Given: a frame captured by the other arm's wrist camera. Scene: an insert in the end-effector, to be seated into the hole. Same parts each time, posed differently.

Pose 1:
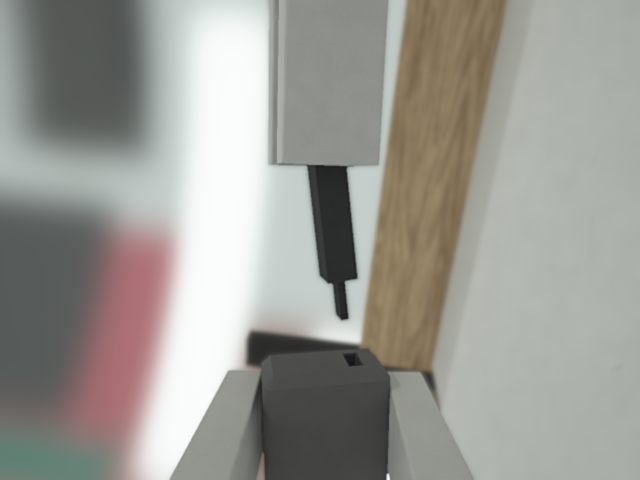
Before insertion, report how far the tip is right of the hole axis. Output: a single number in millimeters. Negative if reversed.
-2.6

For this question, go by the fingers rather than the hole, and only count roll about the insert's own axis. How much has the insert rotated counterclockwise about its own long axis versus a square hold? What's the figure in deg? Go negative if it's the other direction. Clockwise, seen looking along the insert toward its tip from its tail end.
0

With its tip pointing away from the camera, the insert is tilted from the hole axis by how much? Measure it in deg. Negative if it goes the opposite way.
-1

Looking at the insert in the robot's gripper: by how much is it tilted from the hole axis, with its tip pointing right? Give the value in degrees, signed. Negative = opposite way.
6

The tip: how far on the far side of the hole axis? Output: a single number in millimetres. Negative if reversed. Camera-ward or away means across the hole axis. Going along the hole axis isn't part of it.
9.2
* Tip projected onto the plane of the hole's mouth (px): [342, 343]

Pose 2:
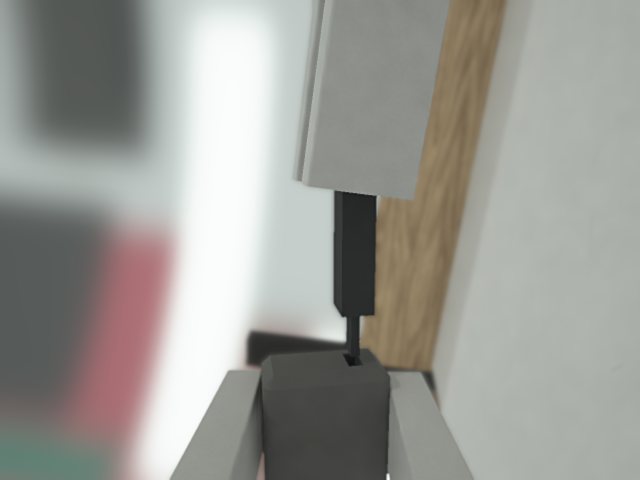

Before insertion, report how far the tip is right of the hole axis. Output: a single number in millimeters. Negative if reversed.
0.0

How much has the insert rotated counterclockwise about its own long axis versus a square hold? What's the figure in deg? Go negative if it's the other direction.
0

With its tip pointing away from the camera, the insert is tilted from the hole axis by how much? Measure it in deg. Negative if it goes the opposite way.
0

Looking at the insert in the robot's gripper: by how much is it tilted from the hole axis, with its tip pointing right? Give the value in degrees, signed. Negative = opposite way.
0

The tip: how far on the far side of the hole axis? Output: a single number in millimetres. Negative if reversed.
0.0
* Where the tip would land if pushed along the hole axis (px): [352, 359]

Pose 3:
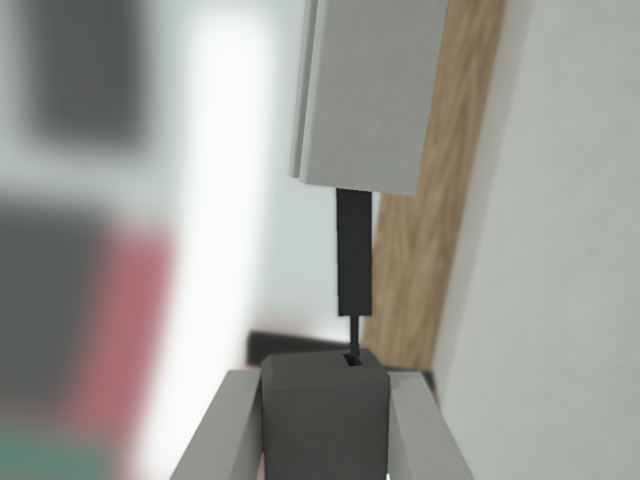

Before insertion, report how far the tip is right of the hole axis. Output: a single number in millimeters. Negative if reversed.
0.5

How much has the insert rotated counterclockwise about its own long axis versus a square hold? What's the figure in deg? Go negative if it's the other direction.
-12

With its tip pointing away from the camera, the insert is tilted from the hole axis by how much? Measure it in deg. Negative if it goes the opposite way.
1

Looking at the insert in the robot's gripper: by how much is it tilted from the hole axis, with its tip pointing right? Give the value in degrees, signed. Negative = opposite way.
1

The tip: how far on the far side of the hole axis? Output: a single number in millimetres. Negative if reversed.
-2.4
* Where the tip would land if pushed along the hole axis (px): [354, 363]

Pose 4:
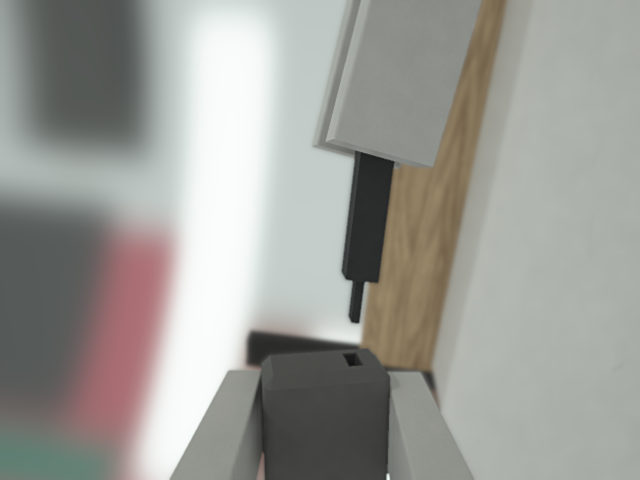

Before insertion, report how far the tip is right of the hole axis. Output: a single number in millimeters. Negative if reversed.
0.2

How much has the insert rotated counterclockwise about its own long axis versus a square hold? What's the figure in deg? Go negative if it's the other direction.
-7

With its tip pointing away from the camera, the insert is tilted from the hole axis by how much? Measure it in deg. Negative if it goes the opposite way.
-4

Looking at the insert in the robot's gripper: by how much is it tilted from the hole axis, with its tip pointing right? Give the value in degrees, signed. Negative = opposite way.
-6

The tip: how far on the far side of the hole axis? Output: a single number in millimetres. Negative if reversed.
1.7
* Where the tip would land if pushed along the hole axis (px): [353, 356]

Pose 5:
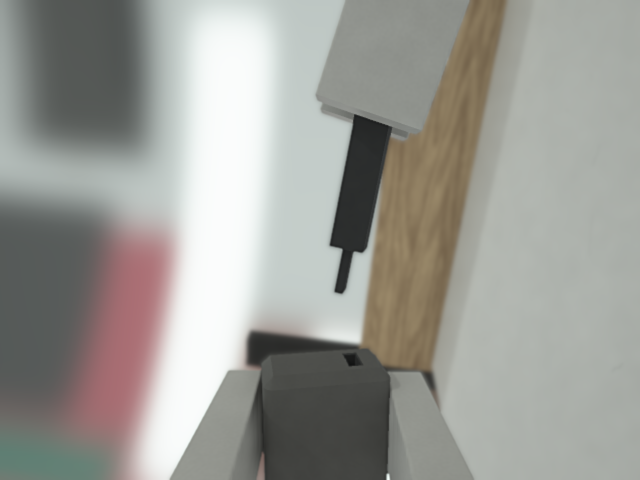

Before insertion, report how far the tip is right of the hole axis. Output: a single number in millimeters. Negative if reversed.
-3.0

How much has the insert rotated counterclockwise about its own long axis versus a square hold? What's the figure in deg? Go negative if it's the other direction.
-9

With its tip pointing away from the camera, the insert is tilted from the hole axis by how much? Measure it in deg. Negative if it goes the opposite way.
-3

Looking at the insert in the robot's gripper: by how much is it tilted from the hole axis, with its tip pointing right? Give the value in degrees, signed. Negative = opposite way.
-11

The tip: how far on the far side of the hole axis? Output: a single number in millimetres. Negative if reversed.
-0.6
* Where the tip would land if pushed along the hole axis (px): [339, 360]
